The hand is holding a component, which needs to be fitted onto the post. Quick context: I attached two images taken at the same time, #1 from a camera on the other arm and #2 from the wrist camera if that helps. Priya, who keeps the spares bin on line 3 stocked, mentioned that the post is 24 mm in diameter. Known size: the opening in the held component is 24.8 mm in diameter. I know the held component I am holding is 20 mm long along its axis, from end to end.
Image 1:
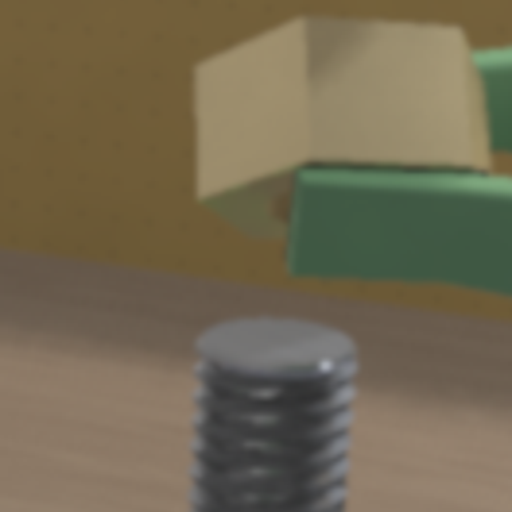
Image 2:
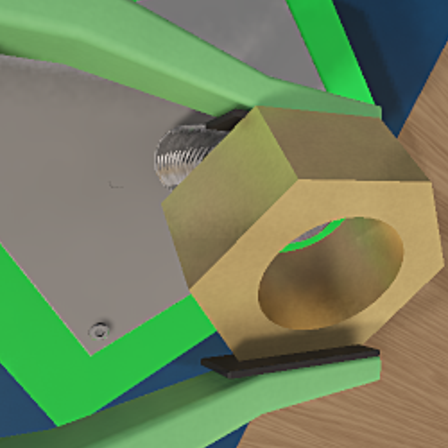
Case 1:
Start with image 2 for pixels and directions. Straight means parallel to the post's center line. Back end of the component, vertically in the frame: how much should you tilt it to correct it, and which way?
27.7°, up

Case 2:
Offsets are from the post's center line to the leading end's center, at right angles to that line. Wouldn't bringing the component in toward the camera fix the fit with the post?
No
